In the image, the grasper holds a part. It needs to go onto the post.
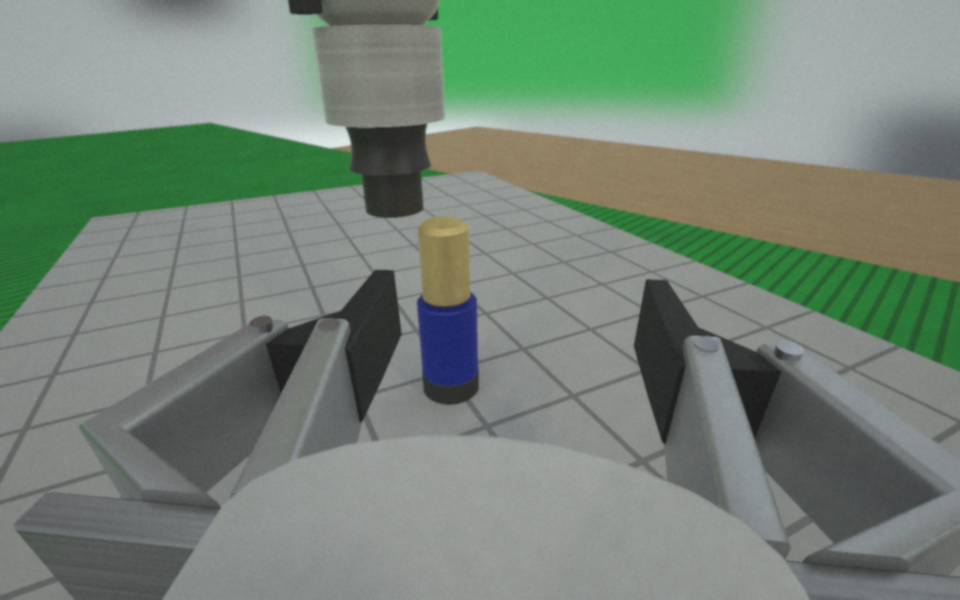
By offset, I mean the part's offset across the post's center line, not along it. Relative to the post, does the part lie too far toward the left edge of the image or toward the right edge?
It lies too far toward the left edge.
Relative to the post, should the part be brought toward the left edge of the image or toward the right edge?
It should be brought toward the right edge.
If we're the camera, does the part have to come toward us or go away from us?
toward us
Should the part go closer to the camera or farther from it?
Closer
